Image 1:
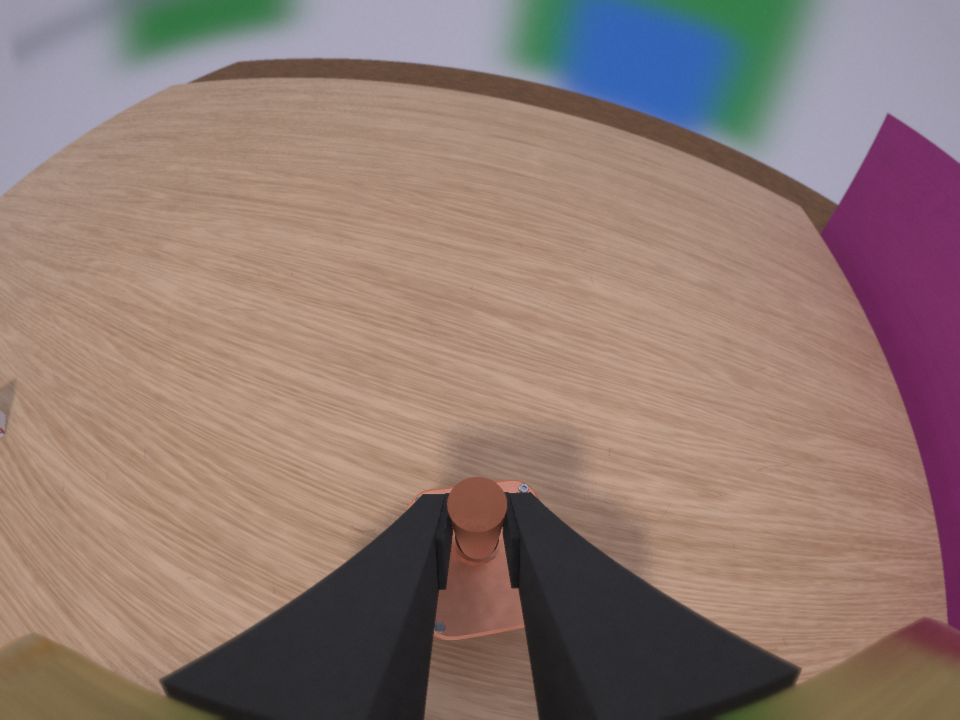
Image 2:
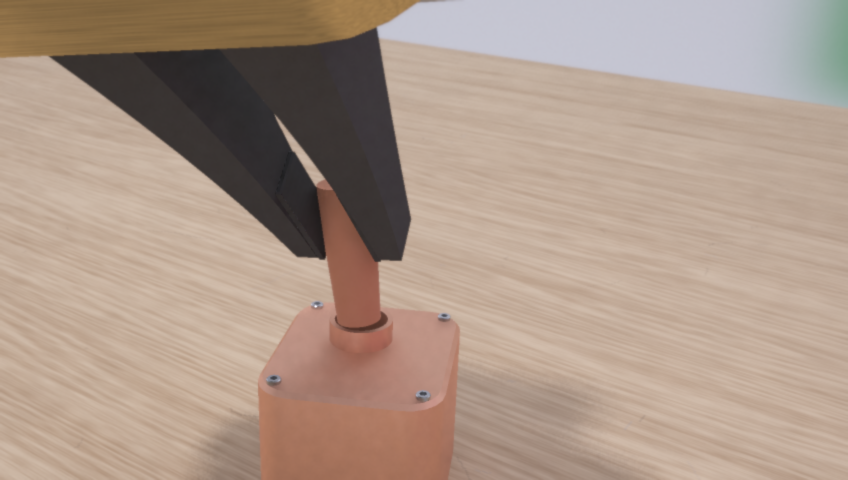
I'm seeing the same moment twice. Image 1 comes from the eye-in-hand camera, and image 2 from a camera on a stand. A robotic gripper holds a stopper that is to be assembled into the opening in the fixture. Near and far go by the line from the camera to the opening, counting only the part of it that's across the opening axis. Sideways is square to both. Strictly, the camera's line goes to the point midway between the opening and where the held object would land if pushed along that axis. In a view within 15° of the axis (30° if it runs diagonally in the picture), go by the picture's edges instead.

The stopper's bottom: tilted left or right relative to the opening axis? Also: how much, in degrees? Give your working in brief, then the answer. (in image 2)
Bottom at (359, 318)
30 mm back along its center line: (348, 219)
If it were straight, that would be at (360, 221)
The difference has a component of 12.1 px left
At about 3.61 px/mm, that's 12.1 / 3.61 = 3.4 mm
Its tail end leans asin(3.4 / 30) = 7° that way, so its bottom points right
Answer: Right, 7°
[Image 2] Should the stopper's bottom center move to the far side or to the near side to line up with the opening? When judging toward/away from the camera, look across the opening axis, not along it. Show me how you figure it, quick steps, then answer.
Image 2: bottom at (359, 318), opening at (361, 318)
Image 1: bottom at (477, 541), opening at (477, 537)
Let g be the gap along the axis, d the offset away from image 2's camera, and s the offset to the right in image 2
s ≈ -0.6 mm
In image 2 it looks 0.0 mm out along the axis: 0.9 g + 0.45 d = 0.0
In image 1 it looks 0.9 mm across the axis (right is positive): -0.73 d + 0.68 s = 0.9
Solving: g = 0.9 mm, d = -1.8 mm
Answer: Far side
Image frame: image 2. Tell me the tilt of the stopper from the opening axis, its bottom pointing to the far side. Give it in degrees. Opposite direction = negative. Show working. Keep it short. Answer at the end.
If it were straight, the stopper would be seen about 64° from end-on
It's seen about 67° from end-on
Its tail end leans 67 - 64 = 3° to the far side, so its bottom points to the near side
Answer: -3
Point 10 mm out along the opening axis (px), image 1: (480, 529)
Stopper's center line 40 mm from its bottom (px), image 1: (477, 504)
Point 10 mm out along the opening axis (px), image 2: (361, 287)
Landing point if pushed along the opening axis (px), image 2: (359, 321)
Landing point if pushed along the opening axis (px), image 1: (477, 542)
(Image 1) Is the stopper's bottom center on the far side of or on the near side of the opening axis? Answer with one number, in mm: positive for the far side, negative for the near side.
-1.7
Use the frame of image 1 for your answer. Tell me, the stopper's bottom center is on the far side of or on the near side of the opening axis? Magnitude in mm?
Near side, 1.7 mm
